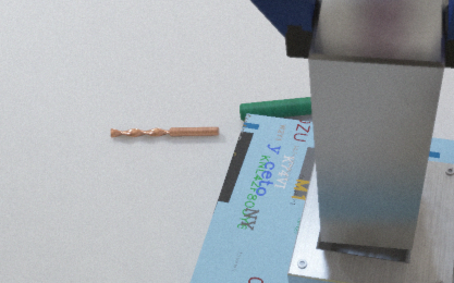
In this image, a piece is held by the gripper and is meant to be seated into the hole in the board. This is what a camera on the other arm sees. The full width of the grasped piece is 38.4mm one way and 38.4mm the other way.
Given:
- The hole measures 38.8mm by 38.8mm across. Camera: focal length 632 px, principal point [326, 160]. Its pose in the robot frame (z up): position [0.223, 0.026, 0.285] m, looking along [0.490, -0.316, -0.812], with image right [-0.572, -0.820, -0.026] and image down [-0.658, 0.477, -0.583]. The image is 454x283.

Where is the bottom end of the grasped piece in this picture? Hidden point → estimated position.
[369, 208]
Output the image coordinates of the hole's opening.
[368, 215]
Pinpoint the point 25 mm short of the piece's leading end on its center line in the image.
[371, 176]
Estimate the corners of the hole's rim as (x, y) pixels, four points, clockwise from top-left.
[333, 174], [416, 186], [407, 261], [317, 247]
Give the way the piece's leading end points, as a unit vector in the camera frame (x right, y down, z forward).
[0.03, 0.58, 0.81]
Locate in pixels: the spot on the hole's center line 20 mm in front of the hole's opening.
[370, 191]
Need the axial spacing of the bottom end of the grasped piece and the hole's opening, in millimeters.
4.7 mm
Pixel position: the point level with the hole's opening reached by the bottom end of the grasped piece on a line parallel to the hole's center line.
[369, 213]
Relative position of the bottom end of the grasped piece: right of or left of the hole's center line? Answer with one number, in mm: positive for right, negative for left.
0.1
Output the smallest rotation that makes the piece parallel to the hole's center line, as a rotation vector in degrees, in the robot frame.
[0, 0, 0]
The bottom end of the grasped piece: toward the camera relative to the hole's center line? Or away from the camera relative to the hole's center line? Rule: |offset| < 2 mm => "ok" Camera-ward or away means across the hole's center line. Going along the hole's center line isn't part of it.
ok
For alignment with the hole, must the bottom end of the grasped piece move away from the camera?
No
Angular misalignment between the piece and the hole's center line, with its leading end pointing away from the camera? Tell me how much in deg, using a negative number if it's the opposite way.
0.0
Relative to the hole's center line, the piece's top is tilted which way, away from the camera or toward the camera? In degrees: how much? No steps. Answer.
0.0°
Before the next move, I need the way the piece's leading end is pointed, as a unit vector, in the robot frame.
[0.00, 0.00, -1.00]
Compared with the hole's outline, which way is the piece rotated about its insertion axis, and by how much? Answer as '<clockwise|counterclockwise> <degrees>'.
counterclockwise 3.9
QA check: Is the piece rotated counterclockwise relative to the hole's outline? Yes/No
Yes
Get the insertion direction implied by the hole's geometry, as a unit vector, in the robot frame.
[0.00, 0.00, -1.00]
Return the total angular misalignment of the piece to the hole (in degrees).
0.0°
